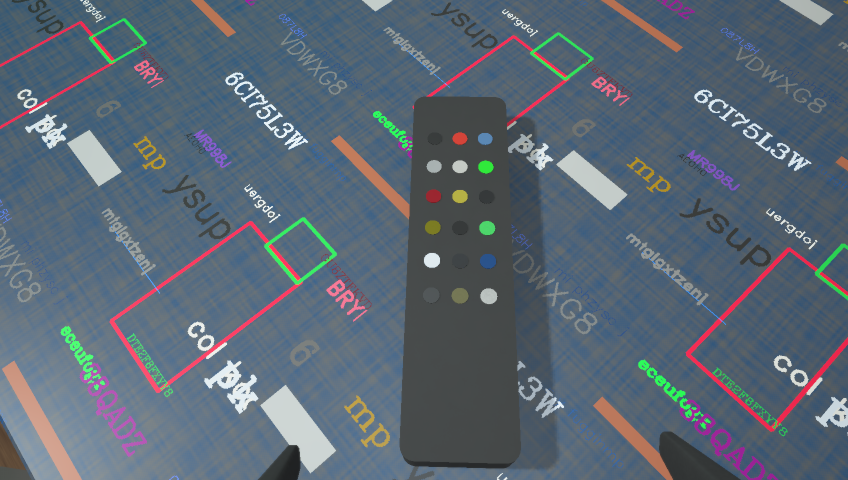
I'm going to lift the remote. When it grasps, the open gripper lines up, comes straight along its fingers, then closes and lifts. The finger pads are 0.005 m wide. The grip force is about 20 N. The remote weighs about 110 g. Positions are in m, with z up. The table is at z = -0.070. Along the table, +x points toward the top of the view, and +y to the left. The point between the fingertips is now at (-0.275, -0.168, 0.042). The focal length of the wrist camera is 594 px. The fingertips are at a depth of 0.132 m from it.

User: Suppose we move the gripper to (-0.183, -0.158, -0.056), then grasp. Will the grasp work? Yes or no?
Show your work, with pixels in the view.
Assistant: Open fingertips: (341, 261) and (523, 255)
Their height above the table: 0.014 m
Way in: clear.
The fingers overlap it by 0.008 m from their tips.
Width at the pads: 0.045 m
Once gripped, the pads press on it head-on.
Weight: about 110 g
Center of mass: (459, 261)
The pads can hold that.
Answer: Yes

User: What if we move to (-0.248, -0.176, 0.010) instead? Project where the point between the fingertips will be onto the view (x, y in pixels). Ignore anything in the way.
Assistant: (497, 366)

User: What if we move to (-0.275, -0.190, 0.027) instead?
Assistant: (566, 456)

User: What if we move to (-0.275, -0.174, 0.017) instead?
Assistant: (497, 461)
